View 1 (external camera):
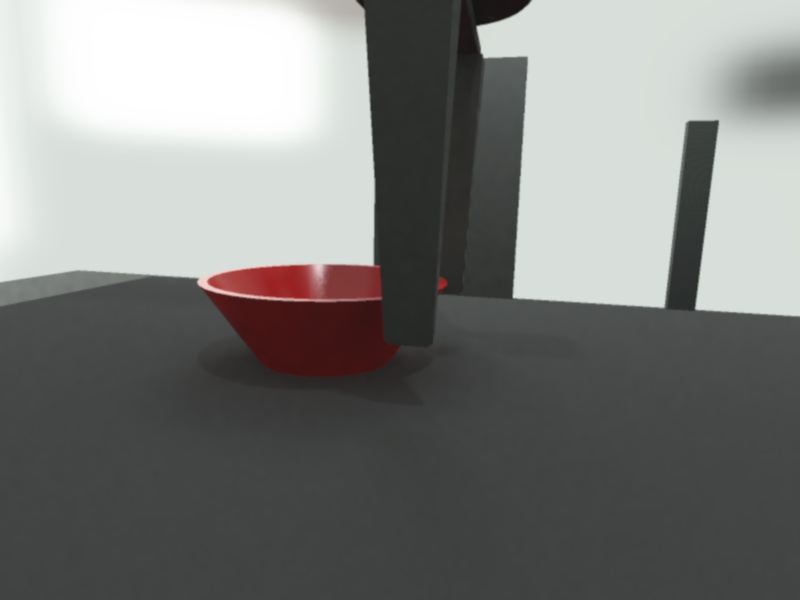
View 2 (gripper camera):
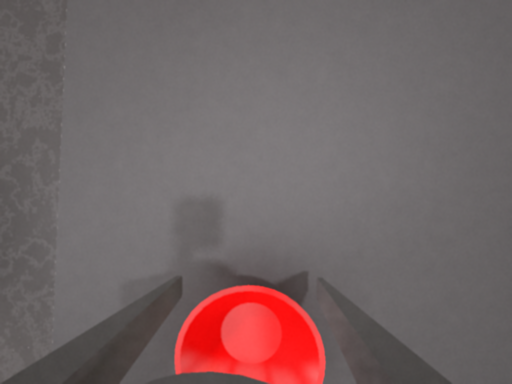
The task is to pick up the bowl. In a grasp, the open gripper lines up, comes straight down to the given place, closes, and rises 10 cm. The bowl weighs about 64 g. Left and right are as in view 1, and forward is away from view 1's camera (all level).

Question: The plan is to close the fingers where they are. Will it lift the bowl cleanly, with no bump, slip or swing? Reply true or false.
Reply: false
